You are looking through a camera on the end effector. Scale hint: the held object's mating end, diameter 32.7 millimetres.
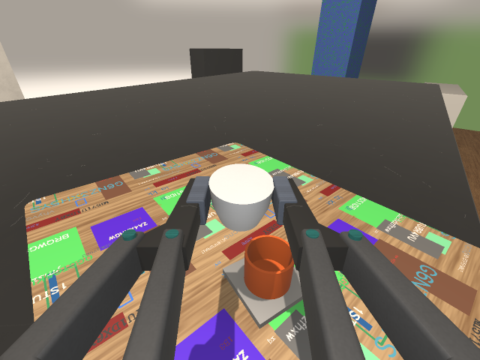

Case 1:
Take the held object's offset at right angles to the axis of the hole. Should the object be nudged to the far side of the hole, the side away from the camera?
Yes
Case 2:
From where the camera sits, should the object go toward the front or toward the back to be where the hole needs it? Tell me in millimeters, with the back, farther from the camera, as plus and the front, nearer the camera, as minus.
+14 mm
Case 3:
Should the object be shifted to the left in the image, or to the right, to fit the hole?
It should be shifted to the right.
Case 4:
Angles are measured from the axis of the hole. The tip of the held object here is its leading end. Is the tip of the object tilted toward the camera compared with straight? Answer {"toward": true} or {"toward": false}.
{"toward": false}
